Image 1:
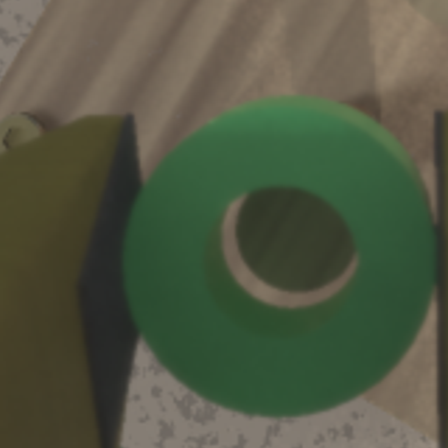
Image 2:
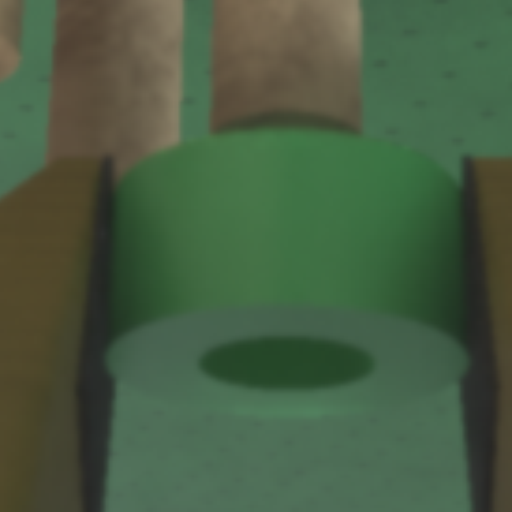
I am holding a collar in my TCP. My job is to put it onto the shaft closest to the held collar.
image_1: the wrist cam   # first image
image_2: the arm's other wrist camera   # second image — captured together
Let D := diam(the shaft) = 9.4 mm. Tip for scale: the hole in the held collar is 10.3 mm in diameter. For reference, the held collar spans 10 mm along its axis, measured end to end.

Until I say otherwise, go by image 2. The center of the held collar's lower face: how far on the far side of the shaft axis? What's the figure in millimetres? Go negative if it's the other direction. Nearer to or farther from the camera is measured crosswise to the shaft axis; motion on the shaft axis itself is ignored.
0.1
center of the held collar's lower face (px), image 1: [292, 237]
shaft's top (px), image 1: [297, 230]
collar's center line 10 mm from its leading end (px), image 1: [280, 261]
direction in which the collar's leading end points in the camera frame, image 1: [-0.03, -0.01, 1.00]
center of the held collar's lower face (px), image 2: [287, 195]
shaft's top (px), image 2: [286, 141]
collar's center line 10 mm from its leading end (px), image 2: [287, 362]
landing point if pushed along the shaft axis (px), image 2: [287, 142]
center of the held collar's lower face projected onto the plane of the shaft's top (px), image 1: [296, 229]

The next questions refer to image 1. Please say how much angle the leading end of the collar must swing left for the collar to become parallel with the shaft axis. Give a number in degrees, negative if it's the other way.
0
